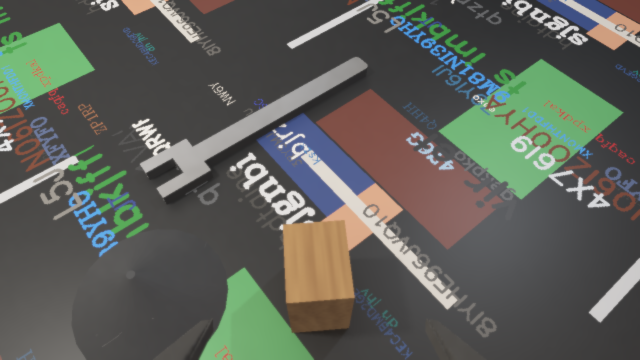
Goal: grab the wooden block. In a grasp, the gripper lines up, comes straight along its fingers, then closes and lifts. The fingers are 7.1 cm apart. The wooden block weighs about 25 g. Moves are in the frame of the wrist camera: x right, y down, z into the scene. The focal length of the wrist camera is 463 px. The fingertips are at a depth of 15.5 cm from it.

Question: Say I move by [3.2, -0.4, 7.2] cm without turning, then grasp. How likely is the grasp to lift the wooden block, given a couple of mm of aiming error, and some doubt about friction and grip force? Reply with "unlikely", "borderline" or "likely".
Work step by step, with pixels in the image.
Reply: Open fingertips: [311, 270] and [456, 270]
Their height above the table: 1.0 cm
Way in: a finger hits the wooden block at [304, 301].
Answer: unlikely

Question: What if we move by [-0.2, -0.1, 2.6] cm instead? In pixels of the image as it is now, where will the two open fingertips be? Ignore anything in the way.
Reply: [224, 301] and [406, 301]

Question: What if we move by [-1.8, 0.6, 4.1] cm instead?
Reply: [194, 309] and [361, 309]

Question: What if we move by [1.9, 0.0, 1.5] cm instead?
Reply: [274, 313] and [468, 313]

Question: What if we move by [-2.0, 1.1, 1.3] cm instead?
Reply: [165, 344] and [362, 343]
